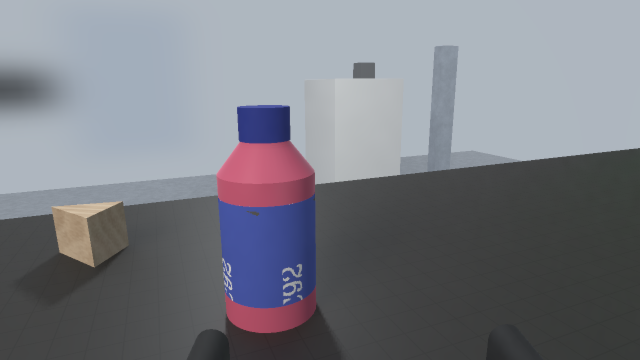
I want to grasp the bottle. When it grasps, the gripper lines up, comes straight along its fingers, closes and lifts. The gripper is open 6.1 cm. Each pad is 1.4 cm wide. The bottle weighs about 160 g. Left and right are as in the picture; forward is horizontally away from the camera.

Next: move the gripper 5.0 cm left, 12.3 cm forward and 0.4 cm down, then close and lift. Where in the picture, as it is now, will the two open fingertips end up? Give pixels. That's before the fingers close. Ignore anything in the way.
(189, 209) and (301, 208)

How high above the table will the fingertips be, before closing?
6.5 cm

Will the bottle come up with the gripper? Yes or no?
No
